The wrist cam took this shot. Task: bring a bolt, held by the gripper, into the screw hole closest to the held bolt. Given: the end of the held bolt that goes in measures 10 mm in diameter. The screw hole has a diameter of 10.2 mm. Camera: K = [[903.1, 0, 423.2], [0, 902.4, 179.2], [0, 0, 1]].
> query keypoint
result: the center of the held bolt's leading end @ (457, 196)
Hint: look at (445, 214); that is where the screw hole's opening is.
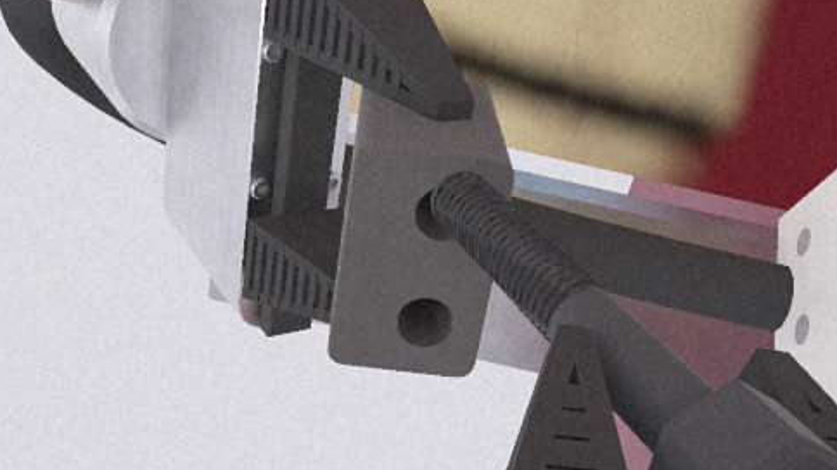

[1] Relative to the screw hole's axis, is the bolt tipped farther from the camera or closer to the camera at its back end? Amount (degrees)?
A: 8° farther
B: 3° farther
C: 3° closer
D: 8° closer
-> A
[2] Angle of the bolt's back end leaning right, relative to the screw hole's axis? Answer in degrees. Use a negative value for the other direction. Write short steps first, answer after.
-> Tip at (457, 196)
50 mm back along its center line: (657, 395)
If it were straight, that would be at (485, 392)
The difference has a component of 176.5 px right
At about 9.2 px/mm, that's 176.5 / 9.2 = 19.2 mm
Its back end leans asin(19.2 / 50) = 23° that way, so its tip points left
Answer: +23
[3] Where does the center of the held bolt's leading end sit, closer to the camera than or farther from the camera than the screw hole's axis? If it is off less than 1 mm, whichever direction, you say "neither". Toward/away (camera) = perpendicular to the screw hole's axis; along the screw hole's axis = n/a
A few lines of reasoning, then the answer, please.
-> Tip at (457, 196), screw hole at (445, 214)
Gap along the axis ≈ 8.3 mm
Pushed straight in, it lands at (454, 175)
Its miss has a component of 37.4 px closer to the camera
Scale that way ≈ 5.46 px/mm
Offset = 37.4 / 5.46 = 6.8 mm
Answer: closer
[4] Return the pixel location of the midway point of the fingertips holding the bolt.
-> (663, 357)
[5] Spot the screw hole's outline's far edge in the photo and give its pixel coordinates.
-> (448, 241)
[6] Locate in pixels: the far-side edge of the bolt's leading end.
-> (458, 222)
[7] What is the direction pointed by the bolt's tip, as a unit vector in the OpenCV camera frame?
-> [-0.42, -0.43, 0.80]
